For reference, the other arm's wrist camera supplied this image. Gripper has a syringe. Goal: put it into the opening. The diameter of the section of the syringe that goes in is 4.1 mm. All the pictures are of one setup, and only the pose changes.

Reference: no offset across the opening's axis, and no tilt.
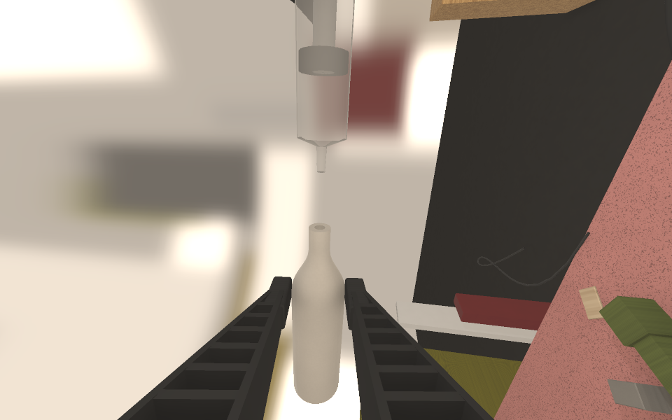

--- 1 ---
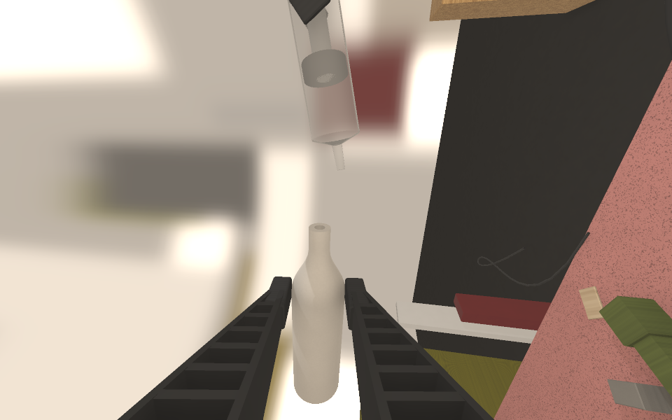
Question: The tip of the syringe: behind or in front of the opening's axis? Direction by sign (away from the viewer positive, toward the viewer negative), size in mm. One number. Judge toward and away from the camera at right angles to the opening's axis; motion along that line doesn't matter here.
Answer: 0.4
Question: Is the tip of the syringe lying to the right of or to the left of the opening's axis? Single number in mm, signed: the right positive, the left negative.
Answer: 8.0
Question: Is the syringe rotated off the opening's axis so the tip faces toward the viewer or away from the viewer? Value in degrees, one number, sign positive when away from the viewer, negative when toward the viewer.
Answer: -14

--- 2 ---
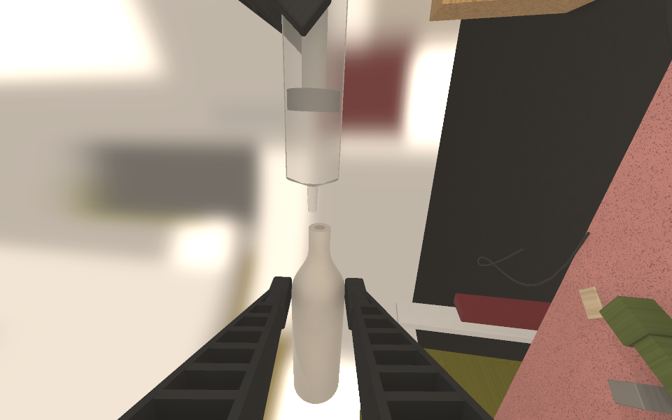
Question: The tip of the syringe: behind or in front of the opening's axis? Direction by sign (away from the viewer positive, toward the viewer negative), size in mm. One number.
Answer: -10.4
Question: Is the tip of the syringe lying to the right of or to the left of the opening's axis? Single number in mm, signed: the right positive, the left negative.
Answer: -3.2
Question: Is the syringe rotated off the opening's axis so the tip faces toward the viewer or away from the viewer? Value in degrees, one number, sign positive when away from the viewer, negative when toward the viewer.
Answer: 0

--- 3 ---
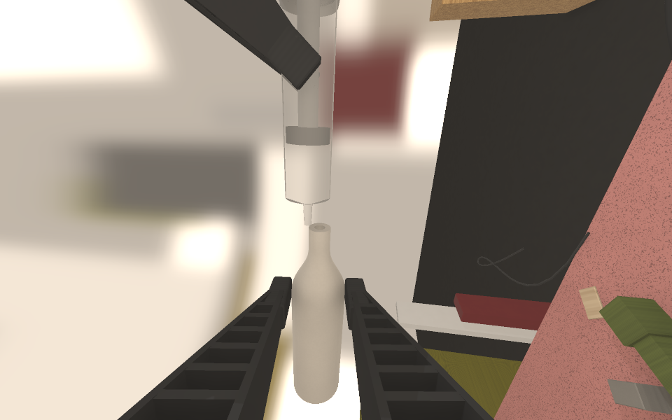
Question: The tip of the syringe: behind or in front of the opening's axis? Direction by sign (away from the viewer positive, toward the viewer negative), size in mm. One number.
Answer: 2.8
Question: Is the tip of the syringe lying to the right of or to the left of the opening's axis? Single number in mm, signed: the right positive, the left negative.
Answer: -5.4
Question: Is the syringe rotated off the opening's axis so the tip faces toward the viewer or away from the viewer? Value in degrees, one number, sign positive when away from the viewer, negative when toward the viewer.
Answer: 0

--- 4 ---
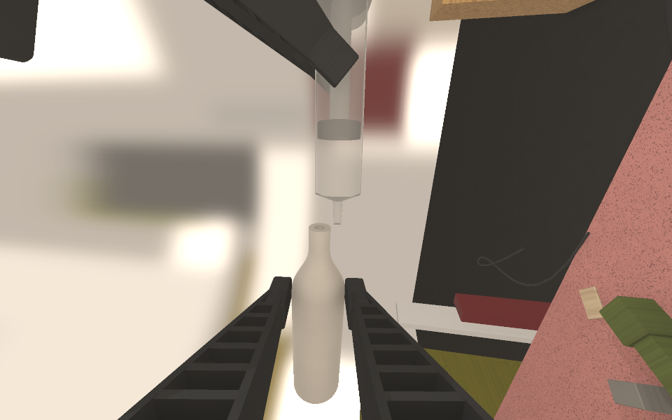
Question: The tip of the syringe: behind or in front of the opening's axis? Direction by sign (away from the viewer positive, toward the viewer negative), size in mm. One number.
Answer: -1.7
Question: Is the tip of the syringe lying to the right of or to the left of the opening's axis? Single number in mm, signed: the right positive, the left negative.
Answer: 7.6
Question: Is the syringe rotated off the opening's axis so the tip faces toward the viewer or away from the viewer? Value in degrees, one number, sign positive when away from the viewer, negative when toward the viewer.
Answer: -10
